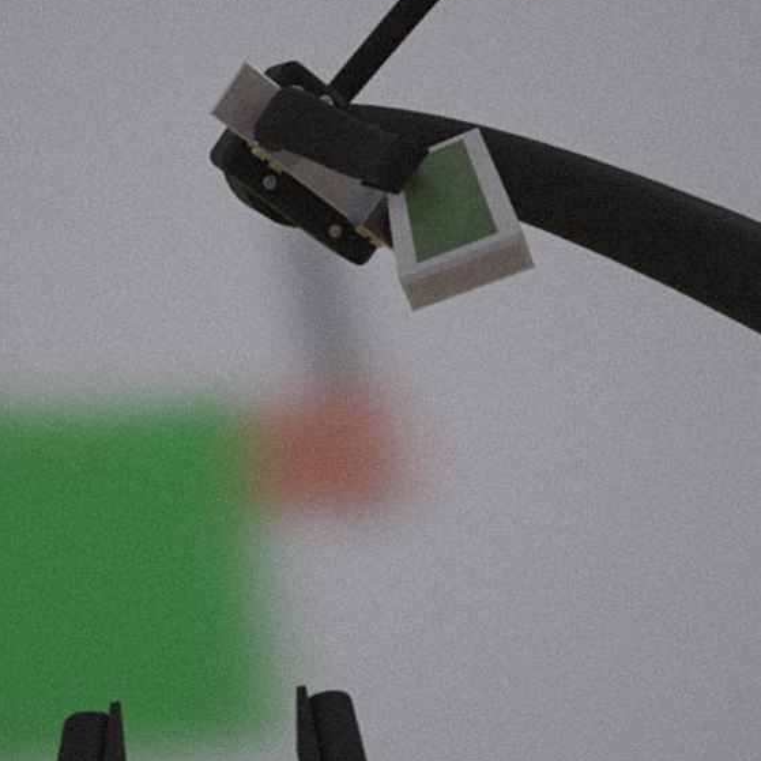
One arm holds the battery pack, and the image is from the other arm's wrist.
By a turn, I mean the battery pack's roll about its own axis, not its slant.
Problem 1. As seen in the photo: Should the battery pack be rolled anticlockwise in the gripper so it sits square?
Yes

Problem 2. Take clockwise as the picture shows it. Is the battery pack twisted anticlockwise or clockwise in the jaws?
Clockwise

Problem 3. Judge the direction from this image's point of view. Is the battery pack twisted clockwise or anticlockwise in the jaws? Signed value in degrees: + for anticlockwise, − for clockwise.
-26.6

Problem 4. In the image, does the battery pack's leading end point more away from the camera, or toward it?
Toward

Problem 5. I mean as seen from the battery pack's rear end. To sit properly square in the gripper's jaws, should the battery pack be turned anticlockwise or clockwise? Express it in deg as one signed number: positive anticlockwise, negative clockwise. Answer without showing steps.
-26.6
